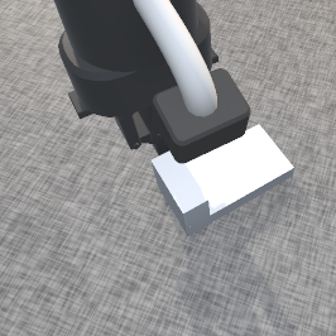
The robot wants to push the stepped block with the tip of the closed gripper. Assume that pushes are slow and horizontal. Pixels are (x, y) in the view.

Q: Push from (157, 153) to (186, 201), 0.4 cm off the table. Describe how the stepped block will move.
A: It slides, and turns counterclockwise by about 35° (seen from above).
